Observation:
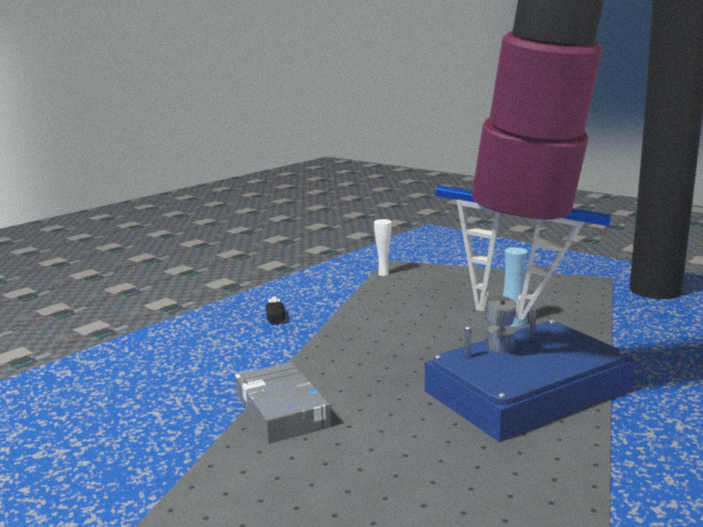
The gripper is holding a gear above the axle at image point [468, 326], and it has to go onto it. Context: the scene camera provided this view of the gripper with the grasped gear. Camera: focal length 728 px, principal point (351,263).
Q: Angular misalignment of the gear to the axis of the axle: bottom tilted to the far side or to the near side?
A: Far side
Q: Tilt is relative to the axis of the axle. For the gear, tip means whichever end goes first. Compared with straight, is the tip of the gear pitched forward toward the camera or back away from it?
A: The tip is pitched back away from the camera.
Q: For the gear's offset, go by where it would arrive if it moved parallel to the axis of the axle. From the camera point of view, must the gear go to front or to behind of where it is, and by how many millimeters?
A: To front, 6.2 mm
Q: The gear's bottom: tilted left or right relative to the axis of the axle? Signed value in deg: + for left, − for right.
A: 7
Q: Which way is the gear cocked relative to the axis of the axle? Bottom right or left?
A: Left
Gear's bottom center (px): (498,319)
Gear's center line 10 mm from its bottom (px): (500,308)
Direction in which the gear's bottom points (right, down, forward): [-0.07, 0.88, 0.47]
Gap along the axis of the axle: 5.0 mm
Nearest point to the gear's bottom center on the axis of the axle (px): (468,320)
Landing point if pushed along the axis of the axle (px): (498,324)
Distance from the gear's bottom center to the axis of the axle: 23.9 mm
